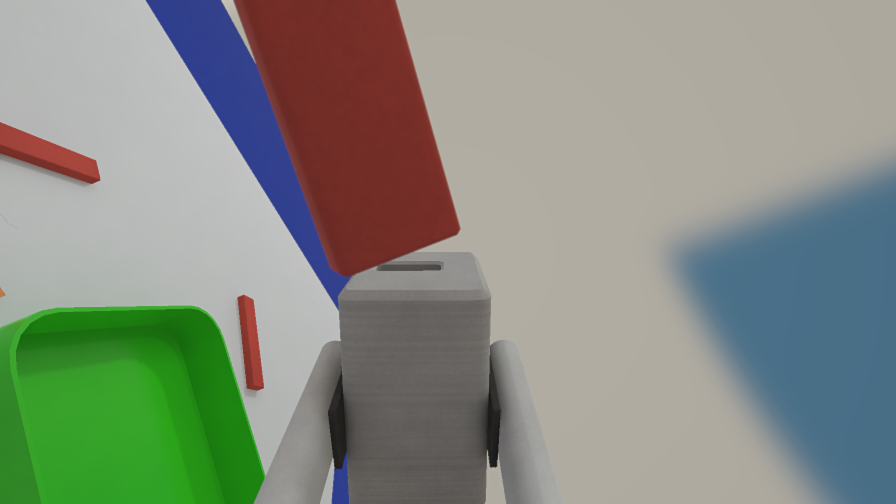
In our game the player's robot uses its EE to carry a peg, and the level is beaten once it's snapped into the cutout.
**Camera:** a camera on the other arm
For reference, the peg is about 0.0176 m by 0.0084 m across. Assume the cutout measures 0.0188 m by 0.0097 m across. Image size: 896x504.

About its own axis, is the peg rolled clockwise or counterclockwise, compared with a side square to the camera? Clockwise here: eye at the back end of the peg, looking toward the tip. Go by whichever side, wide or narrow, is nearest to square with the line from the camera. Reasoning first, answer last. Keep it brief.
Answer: Across its tip, its midline runs from (340, 273) to (447, 232)
Square to the camera, that would run from (339, 270) to (453, 234)
So it's rolled about 16° counterclockwise
So: Counterclockwise
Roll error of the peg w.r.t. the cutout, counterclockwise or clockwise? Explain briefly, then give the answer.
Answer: Across its tip, its midline runs from (340, 273) to (447, 232)
Matched to the cutout, that would run from (340, 268) to (454, 236)
So it's rolled about 25° counterclockwise
So: Counterclockwise
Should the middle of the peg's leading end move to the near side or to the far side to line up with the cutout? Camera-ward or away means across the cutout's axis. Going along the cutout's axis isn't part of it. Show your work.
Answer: Tip at (397, 252), cutout at (408, 265)
Gap along the axis ≈ 18.5 mm
Pushed straight in, it lands at (399, 374)
Its miss has a component of 97.2 px to the near side
Scale that way ≈ 1.51 px/mm
Offset = 97.2 / 1.51 = 64.4 mm
So: Far side
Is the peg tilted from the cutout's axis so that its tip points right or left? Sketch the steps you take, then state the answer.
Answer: Tip at (397, 252)
20 mm back along its center line: (349, 105)
If it were straight, that would be at (393, 99)
The difference has a component of 44.2 px left
At about 7.93 px/mm, that's 44.2 / 7.93 = 5.6 mm
Its back end leans asin(5.6 / 20) = 16° that way, so its tip points right
So: Right
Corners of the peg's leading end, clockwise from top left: (335, 270), (437, 231), (459, 234), (346, 277)
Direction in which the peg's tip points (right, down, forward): [0.28, 0.93, 0.22]
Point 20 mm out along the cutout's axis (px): (407, 196)
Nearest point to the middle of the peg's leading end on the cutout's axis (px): (407, 202)
